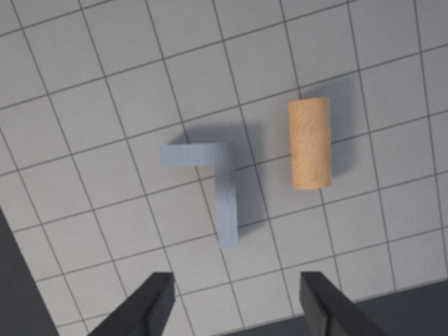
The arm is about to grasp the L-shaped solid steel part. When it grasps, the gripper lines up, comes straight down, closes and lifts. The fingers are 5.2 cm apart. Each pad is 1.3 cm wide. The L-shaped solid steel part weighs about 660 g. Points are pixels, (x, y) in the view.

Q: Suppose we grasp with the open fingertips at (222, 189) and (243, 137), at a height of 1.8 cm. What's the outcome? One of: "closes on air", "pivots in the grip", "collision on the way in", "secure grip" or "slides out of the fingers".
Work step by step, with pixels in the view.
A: Way in: a finger hits the L-shaped solid steel part at (215, 188).
Answer: collision on the way in
